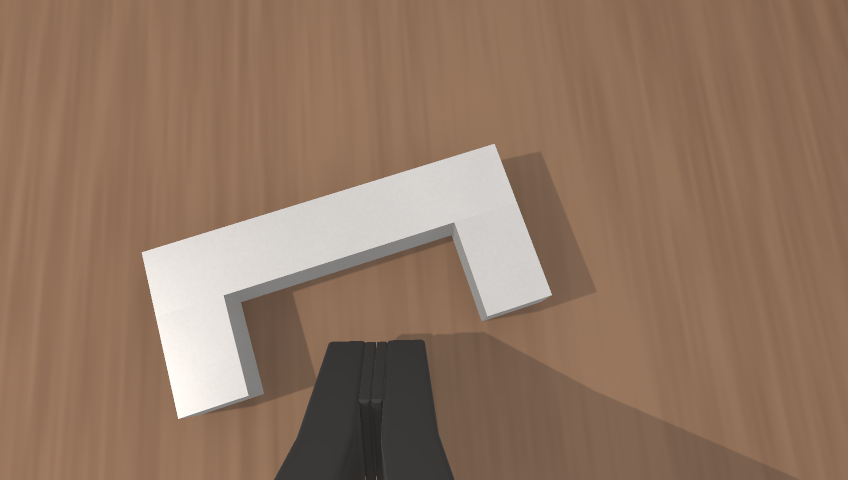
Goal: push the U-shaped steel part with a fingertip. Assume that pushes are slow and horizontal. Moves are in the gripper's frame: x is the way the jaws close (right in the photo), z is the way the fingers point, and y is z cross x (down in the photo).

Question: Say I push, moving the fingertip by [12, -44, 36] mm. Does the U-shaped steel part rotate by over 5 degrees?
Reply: Yes.

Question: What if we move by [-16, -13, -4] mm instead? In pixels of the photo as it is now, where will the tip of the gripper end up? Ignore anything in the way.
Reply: [299, 346]

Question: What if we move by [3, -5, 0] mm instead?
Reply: [391, 361]
